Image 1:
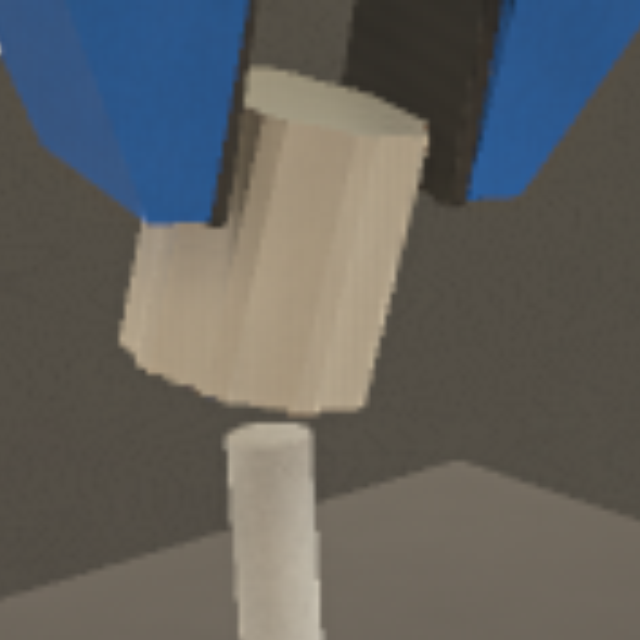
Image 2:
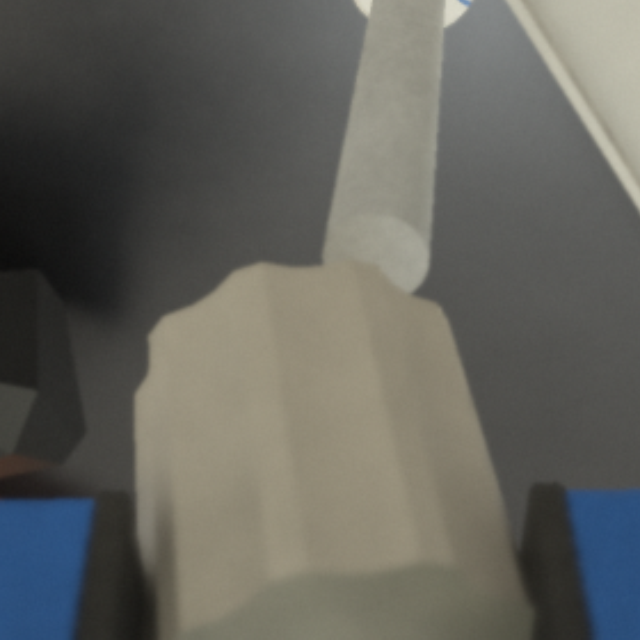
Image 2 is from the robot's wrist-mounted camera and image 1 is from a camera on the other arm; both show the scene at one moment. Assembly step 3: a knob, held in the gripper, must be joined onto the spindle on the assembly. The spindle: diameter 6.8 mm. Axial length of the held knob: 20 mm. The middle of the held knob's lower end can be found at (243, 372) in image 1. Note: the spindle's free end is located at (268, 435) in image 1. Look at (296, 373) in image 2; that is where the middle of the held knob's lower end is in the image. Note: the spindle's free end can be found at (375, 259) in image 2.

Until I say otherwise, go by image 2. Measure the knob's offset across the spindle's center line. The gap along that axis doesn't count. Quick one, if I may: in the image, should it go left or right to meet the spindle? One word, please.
right
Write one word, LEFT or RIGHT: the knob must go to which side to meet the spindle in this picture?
RIGHT
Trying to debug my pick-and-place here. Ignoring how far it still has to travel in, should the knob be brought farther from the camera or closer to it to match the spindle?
Closer
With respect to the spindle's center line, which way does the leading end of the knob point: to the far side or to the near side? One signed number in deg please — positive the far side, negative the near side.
-6
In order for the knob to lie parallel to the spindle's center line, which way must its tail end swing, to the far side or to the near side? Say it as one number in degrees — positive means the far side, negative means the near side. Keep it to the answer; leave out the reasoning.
-6
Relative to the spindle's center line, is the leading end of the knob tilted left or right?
Left
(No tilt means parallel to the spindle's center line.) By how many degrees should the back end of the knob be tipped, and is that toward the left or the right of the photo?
15°, toward the left.
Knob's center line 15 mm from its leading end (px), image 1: (287, 169)
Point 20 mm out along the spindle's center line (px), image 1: (251, 170)
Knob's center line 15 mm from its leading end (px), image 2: (331, 593)
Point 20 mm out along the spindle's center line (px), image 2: (345, 490)
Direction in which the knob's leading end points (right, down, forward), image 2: [-0.14, -0.56, 0.81]
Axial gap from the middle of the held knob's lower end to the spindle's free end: 6.7 mm
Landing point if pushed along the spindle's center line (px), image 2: (309, 306)
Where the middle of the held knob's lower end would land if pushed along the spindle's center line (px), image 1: (249, 458)
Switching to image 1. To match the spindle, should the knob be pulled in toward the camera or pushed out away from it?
Pushed out
